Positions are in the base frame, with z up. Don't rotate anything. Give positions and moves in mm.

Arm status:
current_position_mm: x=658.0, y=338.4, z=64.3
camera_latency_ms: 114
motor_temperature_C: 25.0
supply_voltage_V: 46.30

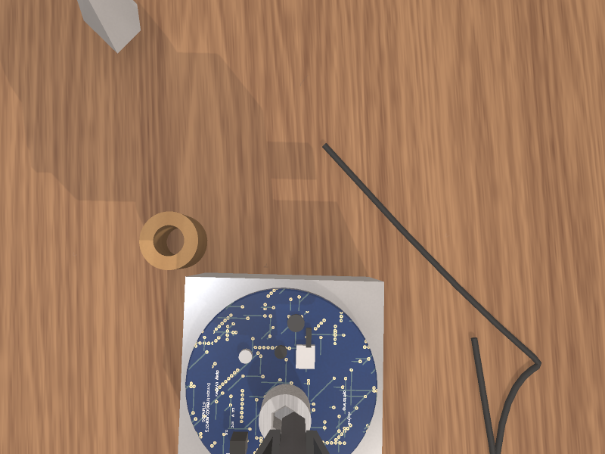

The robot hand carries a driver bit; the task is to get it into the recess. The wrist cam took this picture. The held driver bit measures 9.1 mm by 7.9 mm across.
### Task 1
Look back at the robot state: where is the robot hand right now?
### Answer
x=658.0, y=338.4, z=64.3
